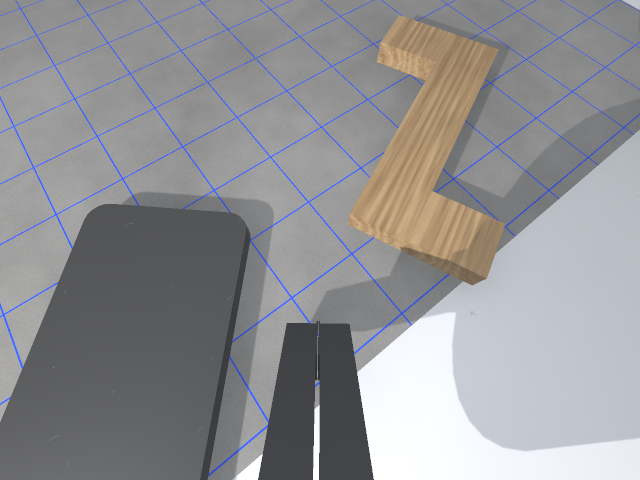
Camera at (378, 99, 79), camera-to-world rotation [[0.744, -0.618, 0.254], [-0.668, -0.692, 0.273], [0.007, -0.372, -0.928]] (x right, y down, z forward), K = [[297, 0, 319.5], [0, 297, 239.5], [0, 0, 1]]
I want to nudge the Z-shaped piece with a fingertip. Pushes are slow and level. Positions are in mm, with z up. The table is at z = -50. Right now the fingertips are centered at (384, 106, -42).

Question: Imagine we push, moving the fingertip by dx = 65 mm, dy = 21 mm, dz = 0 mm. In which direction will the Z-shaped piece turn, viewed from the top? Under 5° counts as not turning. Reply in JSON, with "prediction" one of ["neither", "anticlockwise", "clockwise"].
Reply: {"prediction": "neither"}

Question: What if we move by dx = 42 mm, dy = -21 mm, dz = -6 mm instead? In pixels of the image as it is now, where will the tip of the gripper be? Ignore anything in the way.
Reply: (424, 303)
